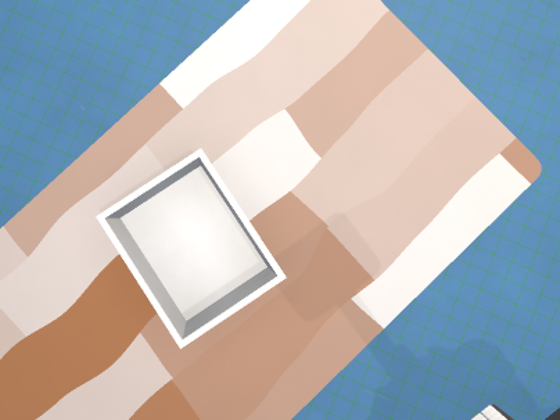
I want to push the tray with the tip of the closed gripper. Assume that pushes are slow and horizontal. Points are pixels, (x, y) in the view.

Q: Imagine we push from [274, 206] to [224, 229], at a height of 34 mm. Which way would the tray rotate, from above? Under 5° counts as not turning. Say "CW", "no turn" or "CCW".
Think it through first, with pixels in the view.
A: In the view, it goes mostly left.
The center of mass is at [192, 243].
The push's line passes through the center of mass.
Pushing left, through the center of mass, slides it with almost no turn.
Answer: no turn
